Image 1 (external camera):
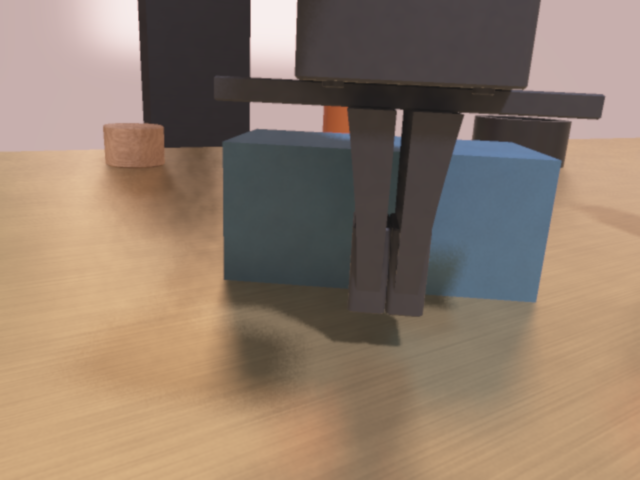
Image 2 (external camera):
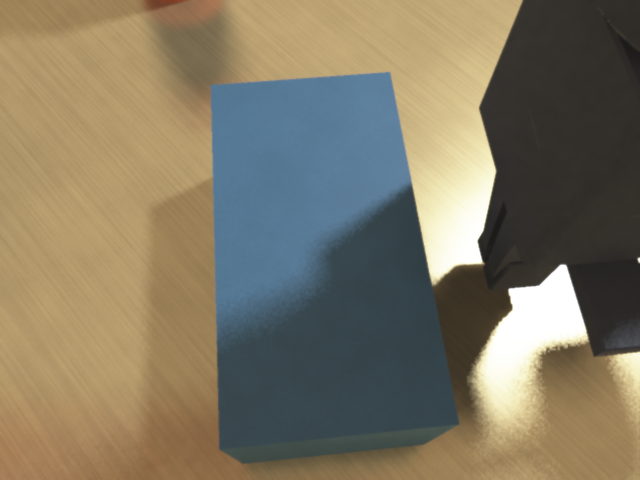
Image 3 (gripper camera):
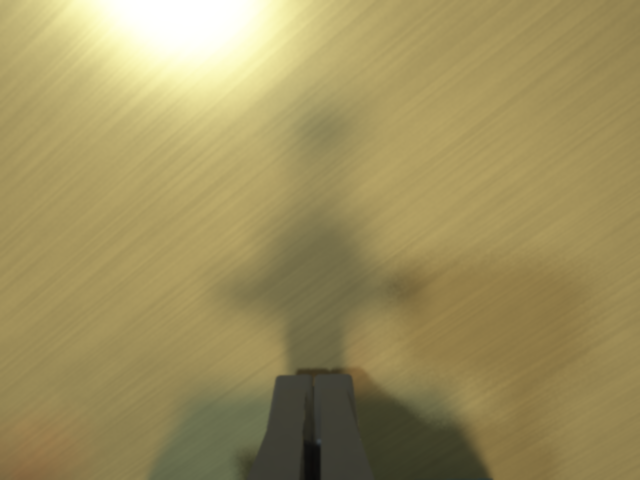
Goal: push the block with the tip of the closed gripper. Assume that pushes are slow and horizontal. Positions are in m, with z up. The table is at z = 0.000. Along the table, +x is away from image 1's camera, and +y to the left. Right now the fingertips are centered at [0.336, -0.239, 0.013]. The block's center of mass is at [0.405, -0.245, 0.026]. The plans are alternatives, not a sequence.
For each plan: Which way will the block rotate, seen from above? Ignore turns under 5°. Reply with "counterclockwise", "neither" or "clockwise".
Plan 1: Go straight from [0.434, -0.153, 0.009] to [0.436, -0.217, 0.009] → clockwise
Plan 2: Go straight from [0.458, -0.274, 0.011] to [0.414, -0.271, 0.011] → clockwise
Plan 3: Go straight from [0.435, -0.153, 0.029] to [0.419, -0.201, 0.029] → neither
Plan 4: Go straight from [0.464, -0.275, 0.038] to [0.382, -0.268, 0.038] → clockwise
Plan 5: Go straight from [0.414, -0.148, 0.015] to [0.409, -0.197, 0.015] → neither
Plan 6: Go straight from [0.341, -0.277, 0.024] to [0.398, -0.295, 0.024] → counterclockwise
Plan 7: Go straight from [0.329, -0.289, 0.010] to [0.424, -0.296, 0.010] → counterclockwise
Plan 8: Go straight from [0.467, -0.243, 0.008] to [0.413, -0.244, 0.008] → neither
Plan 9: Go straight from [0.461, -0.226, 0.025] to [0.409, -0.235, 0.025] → counterclockwise
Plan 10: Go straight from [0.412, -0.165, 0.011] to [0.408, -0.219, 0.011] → neither
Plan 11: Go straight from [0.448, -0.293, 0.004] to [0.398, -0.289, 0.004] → clockwise
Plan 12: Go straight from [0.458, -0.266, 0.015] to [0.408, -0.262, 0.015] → clockwise
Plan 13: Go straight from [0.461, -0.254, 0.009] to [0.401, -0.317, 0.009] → clockwise
